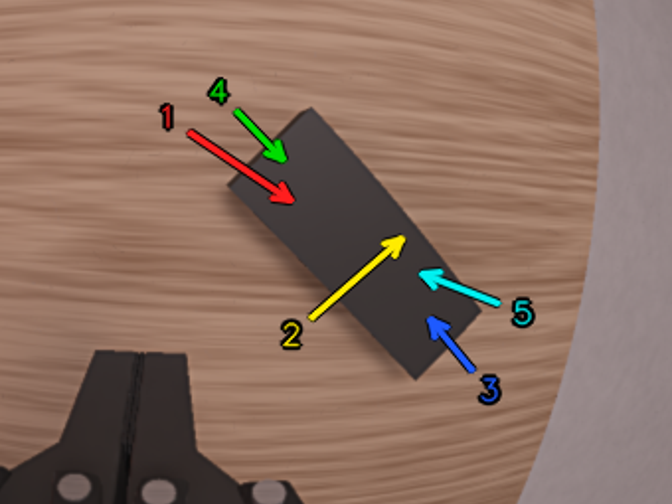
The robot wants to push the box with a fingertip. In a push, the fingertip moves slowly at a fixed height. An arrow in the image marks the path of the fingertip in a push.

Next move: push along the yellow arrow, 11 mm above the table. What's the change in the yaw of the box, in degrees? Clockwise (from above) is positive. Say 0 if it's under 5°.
-36
